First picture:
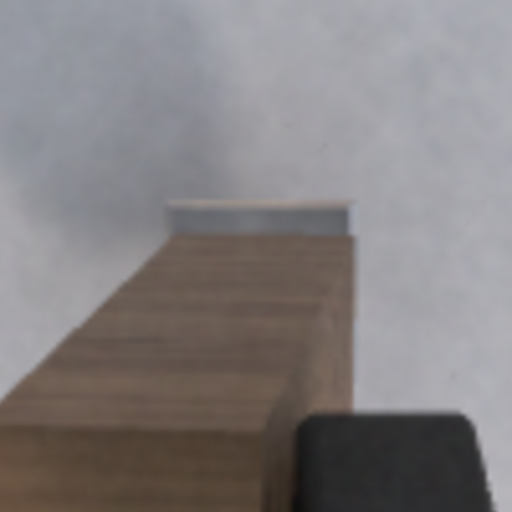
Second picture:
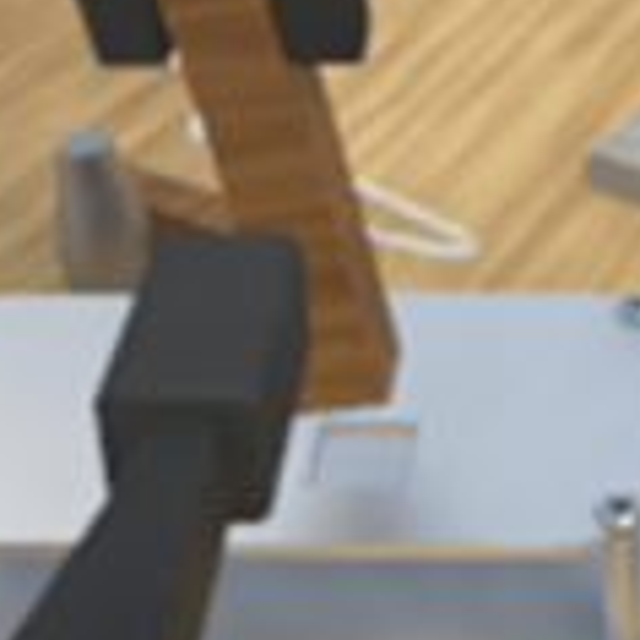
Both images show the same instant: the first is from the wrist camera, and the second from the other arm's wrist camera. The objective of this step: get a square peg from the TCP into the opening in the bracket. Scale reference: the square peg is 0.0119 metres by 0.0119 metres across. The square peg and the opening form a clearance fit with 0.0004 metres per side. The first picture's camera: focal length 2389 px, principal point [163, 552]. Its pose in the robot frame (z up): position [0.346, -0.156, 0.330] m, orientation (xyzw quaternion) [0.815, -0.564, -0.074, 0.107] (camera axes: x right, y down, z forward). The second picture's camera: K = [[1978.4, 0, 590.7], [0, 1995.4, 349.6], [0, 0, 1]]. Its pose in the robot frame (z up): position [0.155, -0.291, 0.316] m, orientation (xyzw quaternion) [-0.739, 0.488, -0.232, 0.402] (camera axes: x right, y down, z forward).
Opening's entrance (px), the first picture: [260, 296]
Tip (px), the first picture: [265, 322]
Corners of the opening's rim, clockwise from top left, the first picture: [171, 207], [350, 207], [347, 384], [171, 384]
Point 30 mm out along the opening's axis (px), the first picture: [279, 374]
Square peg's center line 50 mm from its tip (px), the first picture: [161, 494]
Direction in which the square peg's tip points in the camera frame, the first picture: [0.14, -0.25, 0.96]
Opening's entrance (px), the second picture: [361, 453]
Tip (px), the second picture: [350, 382]
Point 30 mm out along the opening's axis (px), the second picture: [333, 256]
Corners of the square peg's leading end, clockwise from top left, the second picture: [314, 360], [402, 350], [388, 405], [297, 415]
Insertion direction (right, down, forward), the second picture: [0.05, 0.82, 0.57]
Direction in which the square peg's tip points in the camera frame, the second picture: [0.19, 0.81, 0.55]
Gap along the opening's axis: 11.3 mm
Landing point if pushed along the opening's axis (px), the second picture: [361, 453]
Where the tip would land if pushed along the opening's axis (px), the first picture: [259, 296]
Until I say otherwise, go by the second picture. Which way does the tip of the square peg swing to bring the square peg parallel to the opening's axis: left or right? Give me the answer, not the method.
Left
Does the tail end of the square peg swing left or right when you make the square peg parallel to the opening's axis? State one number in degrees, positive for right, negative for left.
8
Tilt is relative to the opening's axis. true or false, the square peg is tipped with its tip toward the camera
true
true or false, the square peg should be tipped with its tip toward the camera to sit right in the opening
false
